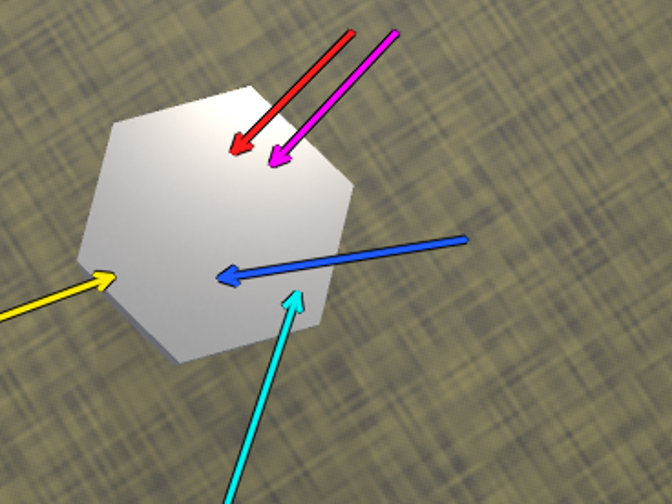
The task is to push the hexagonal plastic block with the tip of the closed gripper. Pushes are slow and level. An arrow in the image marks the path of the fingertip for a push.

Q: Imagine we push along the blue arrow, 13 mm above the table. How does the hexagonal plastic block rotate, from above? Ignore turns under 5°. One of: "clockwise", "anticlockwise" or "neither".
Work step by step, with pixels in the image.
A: The push goes from (464, 239) to (220, 278).
In the image, it goes mostly left.
The center of mass is at (209, 234).
The push's line passes below the center of mass.
Pushing left, below the center of mass, turns it clockwise.
Answer: clockwise
